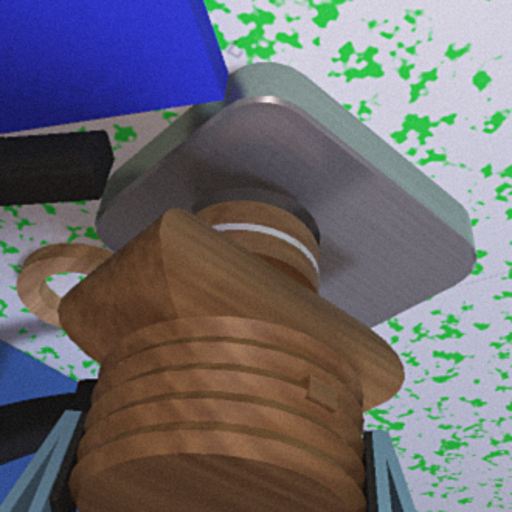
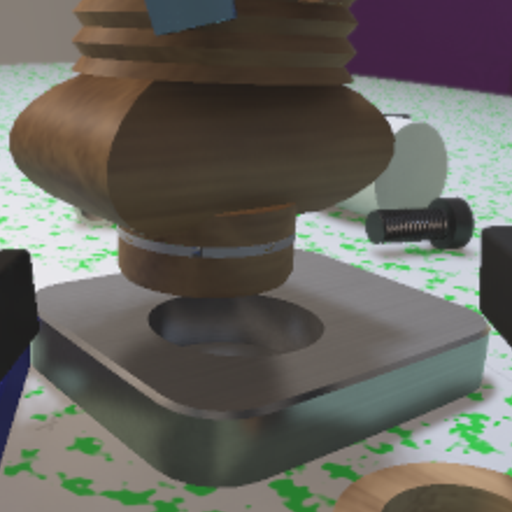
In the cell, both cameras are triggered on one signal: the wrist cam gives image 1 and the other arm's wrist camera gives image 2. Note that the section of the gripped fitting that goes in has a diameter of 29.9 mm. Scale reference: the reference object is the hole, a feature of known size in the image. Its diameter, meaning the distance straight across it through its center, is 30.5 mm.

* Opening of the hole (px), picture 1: (250, 236)
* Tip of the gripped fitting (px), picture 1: (247, 249)
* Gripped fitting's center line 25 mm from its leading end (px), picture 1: (235, 354)
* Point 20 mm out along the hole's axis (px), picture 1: (242, 312)
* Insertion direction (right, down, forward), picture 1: [0.06, -0.66, 0.75]
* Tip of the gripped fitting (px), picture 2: (204, 270)
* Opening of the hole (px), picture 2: (236, 321)
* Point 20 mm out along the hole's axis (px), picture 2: (243, 208)
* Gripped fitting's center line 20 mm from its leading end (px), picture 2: (209, 154)
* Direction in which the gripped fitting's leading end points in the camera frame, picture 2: [-0.05, 0.96, 0.26]
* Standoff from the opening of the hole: 8.6 mm
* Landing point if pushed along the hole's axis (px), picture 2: (202, 317)
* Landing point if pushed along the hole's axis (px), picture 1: (251, 218)

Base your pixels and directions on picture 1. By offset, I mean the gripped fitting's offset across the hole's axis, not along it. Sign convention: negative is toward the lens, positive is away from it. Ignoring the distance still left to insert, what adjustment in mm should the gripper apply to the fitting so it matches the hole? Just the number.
5.9

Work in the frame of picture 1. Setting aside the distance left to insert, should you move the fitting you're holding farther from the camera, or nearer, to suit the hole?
Farther

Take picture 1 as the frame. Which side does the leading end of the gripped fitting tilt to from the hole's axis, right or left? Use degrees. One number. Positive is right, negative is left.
0

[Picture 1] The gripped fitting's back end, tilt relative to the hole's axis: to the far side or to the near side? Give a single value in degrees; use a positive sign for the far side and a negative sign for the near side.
-1
